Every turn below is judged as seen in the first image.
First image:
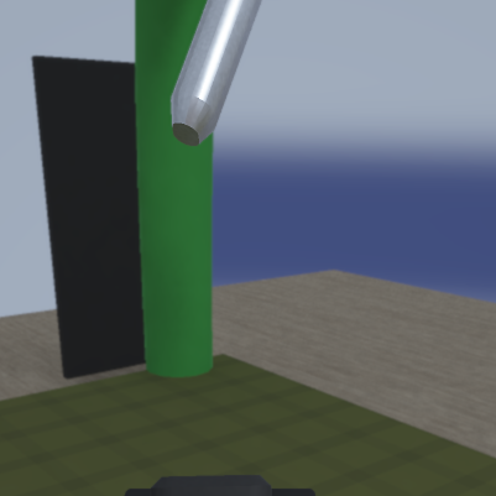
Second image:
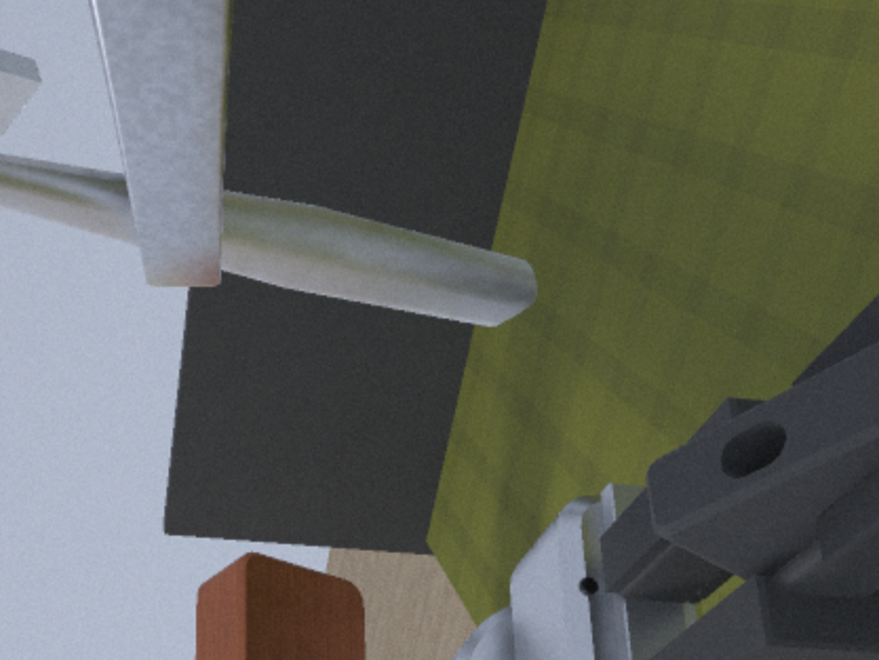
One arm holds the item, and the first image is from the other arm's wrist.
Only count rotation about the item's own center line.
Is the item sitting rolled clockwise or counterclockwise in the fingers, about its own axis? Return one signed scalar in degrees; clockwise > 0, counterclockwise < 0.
0.2
